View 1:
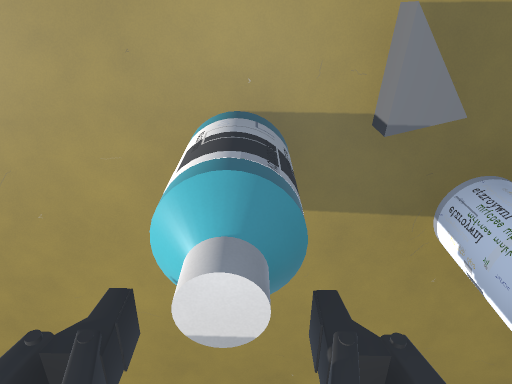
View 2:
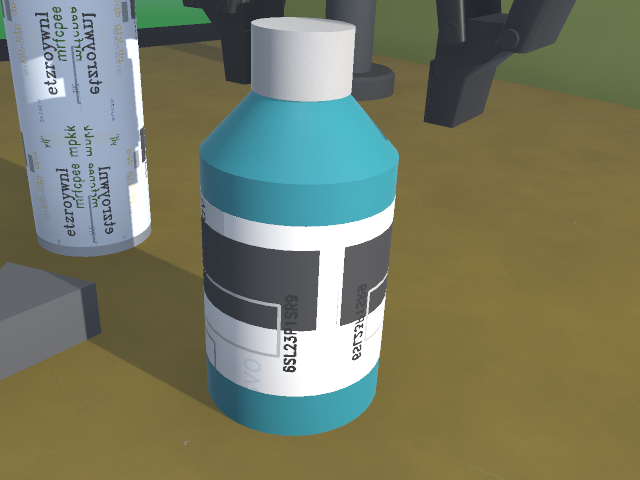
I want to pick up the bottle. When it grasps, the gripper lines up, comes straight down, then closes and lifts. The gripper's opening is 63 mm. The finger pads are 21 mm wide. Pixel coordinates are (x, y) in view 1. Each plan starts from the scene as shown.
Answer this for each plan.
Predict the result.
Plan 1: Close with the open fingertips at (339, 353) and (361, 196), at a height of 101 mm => The fingers miss it, and close on air.
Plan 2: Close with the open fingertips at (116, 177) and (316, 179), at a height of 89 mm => It slips out as the fingers close.
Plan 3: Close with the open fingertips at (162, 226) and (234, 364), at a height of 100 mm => It's held firmly, and lifts cleanly.
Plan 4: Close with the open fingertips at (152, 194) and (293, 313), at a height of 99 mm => It's held firmly, and lifts cleanly.
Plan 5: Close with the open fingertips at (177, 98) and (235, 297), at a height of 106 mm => A finger hits the bottle on the way in.
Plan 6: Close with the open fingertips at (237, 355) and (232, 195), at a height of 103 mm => It's held firmly, and lifts cleanly.
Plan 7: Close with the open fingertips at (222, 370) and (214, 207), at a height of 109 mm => It's held firmly, and lifts cleanly.
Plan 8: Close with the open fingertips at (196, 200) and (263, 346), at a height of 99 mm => It's held firmly, and lifts cleanly.
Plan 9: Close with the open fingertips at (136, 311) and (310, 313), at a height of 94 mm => It slips out of the fingers as they lift.
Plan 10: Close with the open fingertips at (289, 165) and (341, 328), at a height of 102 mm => The fingers miss it, and close on air.
